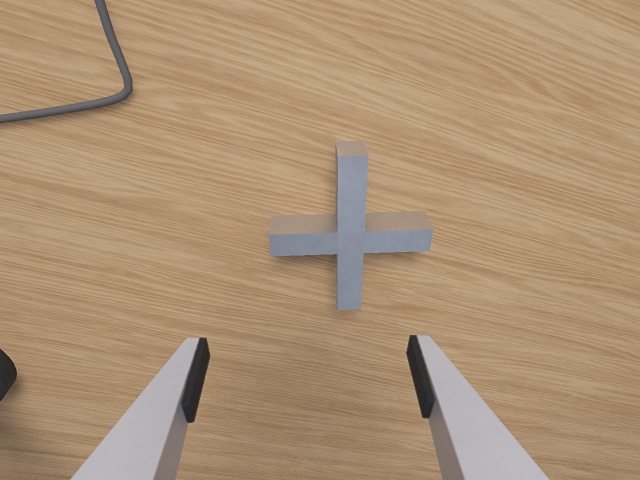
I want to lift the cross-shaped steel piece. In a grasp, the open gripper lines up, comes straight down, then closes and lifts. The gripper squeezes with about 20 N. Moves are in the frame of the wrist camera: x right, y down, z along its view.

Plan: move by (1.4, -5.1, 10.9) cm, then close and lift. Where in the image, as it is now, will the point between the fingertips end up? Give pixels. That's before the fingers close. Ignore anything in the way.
(338, 206)

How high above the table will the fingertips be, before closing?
3.2 cm

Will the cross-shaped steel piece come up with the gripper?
No.

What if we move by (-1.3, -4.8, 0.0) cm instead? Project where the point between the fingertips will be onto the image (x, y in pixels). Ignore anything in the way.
(267, 187)

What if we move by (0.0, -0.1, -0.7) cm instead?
(308, 349)
